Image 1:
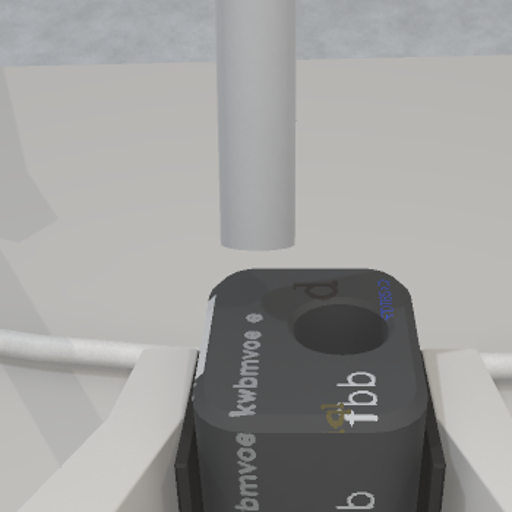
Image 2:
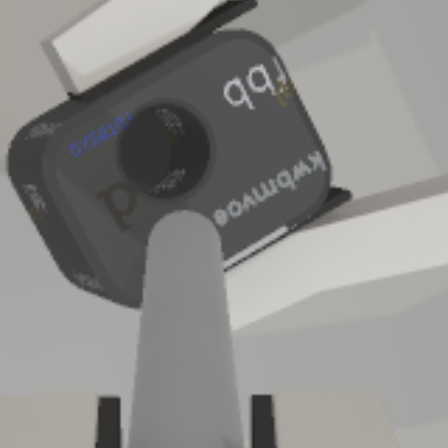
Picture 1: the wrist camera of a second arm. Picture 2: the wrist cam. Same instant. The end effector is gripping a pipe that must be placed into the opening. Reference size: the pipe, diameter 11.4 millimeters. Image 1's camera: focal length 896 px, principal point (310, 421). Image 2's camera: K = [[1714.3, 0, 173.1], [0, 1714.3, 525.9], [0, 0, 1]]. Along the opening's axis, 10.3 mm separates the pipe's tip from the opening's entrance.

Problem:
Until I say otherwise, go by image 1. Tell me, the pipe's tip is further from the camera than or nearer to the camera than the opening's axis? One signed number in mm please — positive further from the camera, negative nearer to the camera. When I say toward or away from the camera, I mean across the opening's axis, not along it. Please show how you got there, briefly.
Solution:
Image 1: tip at (257, 243), opening at (341, 324)
Image 2: tip at (184, 247), opening at (166, 151)
Let g be the gap along the axis, d the offset away from image 1's camera, and s the offset to the right in image 1
s ≈ -12.7 mm
In image 1 it looks 12.1 mm out along the axis: 0.84 g + 0.54 d + 0.03 s = 12.1
In image 2 it looks 3.1 mm out along the axis: 0.25 g - 0.83 d - 0.5 s = 3.1
Solving: g = 10.3 mm, d = 7.0 mm
Final answer: 7.0
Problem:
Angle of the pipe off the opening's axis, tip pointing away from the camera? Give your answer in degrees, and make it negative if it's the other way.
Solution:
-17
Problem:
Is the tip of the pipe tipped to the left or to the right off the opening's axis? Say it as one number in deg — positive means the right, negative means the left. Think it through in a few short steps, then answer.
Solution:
Tip at (257, 243)
20 mm back along its center line: (256, 105)
If it were straight, that would be at (252, 113)
The difference has a component of 2.3 px to the right
At about 7.04 px/mm, that's 2.3 / 7.04 = 0.3 mm
Its tail end leans asin(0.3 / 20) = 1° that way, so its tip points to the left
Final answer: -1
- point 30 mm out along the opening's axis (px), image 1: (345, 134)
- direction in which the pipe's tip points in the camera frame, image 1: [-0.01, 0.93, 0.38]
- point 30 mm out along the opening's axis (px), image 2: (219, 152)
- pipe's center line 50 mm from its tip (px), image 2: (184, 320)
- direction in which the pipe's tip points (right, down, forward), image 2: [0.00, -0.34, 0.94]
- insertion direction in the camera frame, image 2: [-0.25, -0.21, 0.94]
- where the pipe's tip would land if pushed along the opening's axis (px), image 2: (167, 243)
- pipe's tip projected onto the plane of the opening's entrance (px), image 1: (260, 301)
